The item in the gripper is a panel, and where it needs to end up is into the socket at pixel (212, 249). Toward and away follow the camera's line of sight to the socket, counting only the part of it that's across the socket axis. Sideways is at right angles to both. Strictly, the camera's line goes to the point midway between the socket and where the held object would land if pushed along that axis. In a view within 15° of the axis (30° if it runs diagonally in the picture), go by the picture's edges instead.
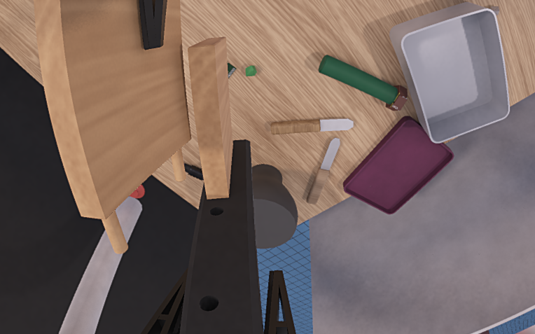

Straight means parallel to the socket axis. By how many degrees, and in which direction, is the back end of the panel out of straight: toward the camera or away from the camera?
2.5°, away from the camera
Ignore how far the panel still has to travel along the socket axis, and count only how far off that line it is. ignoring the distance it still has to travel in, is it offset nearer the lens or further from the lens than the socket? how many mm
further from the lens, 16.0 mm
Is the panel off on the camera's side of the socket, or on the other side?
the other side
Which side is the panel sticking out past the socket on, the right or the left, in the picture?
left
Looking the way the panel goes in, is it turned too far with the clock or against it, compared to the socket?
With it
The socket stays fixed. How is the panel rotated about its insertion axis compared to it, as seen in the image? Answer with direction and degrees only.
clockwise 15.0 degrees
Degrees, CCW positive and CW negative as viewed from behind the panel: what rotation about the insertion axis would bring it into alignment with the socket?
15.0°
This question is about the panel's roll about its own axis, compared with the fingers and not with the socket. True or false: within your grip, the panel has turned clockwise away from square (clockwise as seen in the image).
True
